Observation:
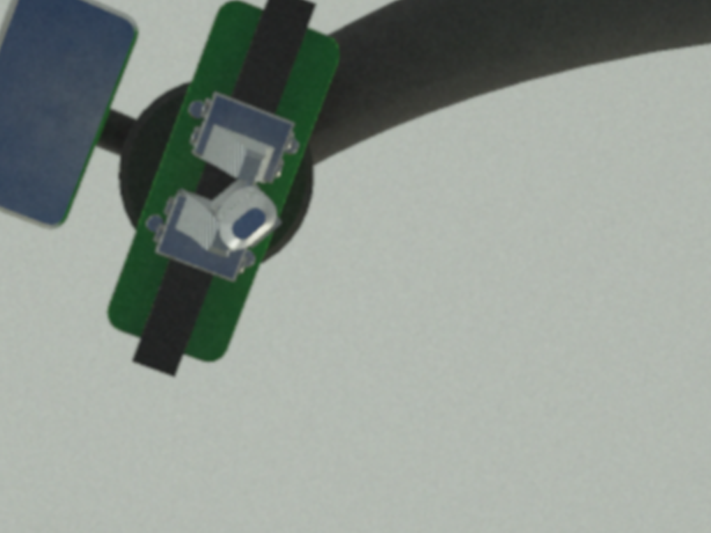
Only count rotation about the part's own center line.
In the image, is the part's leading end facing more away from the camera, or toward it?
toward
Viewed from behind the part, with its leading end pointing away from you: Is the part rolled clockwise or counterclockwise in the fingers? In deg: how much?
counterclockwise, 29°
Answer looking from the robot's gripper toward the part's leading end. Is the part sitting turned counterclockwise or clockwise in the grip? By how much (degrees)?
counterclockwise, 29°
